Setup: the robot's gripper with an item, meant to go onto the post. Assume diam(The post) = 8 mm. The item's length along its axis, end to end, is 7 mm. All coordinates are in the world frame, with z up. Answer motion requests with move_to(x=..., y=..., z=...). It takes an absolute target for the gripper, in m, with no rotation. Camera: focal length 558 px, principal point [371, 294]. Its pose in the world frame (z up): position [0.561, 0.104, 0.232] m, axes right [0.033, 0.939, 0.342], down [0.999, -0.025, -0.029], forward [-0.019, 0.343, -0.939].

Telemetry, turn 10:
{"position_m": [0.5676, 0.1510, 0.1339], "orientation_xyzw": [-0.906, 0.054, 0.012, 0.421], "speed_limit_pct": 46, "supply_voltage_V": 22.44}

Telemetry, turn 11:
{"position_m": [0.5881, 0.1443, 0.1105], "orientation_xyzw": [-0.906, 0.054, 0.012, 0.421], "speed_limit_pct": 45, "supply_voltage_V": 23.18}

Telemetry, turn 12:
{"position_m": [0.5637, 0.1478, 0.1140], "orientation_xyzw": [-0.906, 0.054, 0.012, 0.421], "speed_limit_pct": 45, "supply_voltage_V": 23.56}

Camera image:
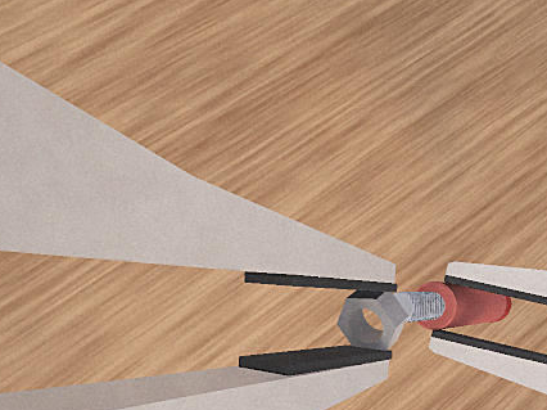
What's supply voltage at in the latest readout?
23.56 V
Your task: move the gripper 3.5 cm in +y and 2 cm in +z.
move_to(x=0.5637, y=0.1828, z=0.1340)
